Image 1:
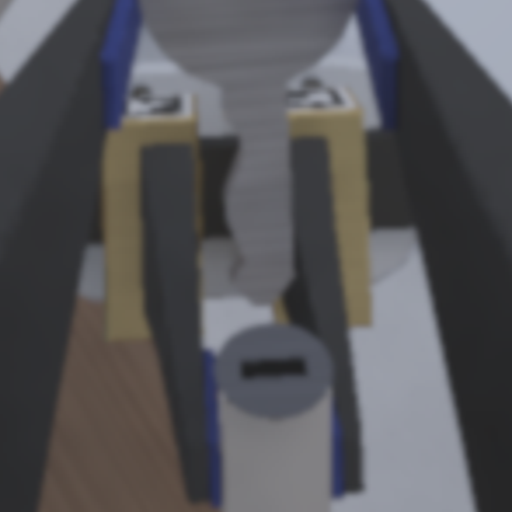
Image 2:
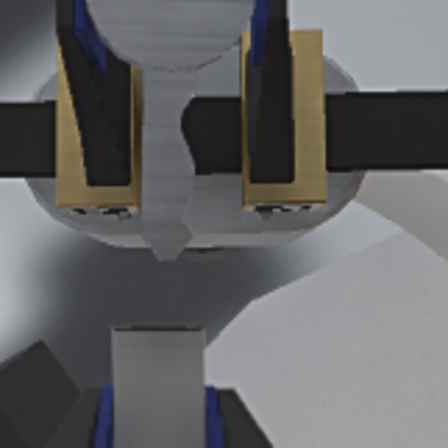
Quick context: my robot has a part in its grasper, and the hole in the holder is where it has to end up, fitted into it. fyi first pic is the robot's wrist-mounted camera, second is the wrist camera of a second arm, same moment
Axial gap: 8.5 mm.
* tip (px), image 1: (261, 299)
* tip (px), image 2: (166, 259)
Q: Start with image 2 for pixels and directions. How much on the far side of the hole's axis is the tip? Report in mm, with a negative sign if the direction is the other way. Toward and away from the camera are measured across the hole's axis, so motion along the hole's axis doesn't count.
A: 0
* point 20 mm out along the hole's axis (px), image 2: (156, 170)
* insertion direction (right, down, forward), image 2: [0.01, 1.00, -0.07]
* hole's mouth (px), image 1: (273, 368)
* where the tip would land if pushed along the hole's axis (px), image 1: (262, 370)
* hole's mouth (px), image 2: (158, 326)
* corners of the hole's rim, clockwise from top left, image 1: (239, 361), (304, 357), (308, 375), (241, 379)
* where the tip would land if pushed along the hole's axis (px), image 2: (167, 326)
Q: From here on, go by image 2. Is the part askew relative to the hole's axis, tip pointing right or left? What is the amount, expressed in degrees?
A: left, 1 deg
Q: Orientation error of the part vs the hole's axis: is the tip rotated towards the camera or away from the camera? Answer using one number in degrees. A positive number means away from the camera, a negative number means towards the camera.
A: 3
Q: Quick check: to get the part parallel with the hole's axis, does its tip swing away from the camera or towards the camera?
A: towards
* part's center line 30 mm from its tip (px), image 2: (169, 26)
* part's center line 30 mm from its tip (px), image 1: (250, 26)
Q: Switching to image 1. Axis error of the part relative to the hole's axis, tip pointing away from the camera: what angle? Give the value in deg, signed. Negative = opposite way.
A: -3
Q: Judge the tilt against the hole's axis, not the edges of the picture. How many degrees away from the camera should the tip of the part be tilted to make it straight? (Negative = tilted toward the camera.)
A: 3°
